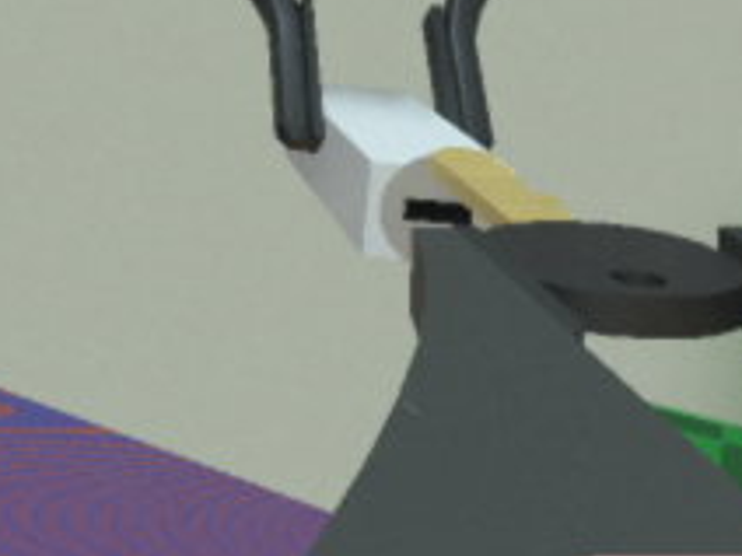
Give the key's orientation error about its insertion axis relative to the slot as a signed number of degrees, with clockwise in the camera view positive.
-5°
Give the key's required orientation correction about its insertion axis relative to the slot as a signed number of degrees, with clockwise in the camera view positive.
5°
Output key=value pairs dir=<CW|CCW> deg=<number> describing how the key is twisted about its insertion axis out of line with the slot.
dir=CCW deg=5
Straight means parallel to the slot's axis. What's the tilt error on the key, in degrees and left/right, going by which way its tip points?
2° right
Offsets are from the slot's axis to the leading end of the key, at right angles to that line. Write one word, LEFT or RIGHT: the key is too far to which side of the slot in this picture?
RIGHT
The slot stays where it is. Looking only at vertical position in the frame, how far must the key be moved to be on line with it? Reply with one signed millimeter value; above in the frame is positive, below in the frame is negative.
-7.2 mm
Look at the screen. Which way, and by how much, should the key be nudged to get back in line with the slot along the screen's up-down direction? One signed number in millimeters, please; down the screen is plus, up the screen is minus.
+7.2 mm
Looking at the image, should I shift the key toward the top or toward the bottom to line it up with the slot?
Shift it toward the bottom of the image.
